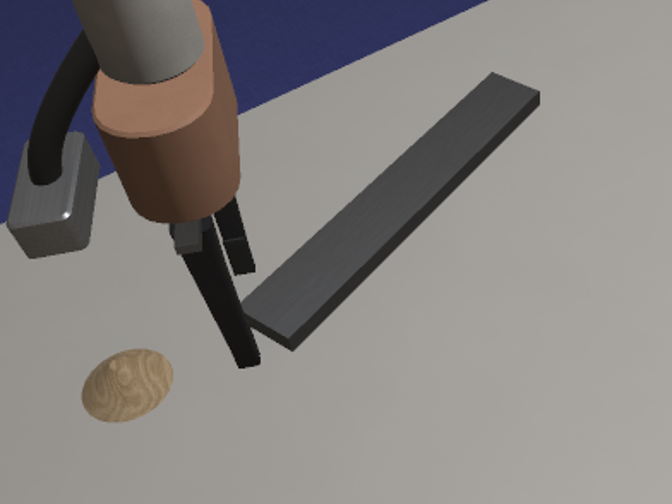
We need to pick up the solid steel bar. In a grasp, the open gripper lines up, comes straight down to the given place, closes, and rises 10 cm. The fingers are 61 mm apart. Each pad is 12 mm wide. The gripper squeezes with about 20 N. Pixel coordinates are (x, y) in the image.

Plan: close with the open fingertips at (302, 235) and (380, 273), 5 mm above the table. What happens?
It swings in the fingers, since they grip too far from its center of mass.
